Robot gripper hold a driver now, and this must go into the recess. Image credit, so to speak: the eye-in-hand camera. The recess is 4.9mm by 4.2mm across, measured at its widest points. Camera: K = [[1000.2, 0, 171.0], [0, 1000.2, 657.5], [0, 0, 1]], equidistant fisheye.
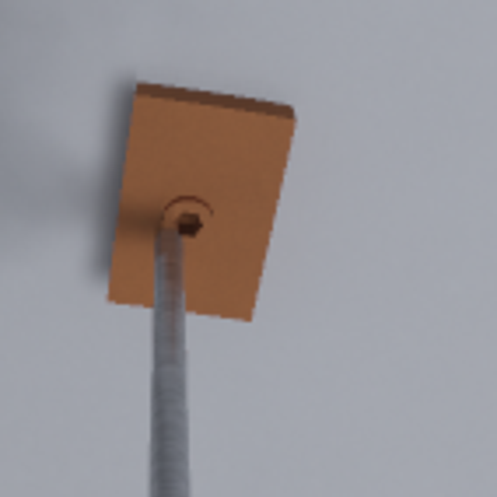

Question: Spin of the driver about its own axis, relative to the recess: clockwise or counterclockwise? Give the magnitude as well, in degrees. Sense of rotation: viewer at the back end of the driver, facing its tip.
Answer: Can't tell exactly from this view: probably between 18° clockwise and 16° counterclockwise. I'd look again from closer, or from another side.

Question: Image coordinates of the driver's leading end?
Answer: (168, 238)

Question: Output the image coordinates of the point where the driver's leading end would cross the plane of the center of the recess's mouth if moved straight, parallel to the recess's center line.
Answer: (169, 233)

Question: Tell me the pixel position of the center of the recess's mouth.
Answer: (187, 224)

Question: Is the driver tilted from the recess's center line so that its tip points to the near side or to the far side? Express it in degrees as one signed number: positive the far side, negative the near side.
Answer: 0

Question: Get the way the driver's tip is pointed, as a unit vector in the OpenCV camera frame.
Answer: [0.00, -0.74, 0.67]

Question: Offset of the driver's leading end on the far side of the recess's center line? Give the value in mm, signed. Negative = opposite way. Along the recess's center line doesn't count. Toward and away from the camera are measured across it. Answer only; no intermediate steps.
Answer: 1.6
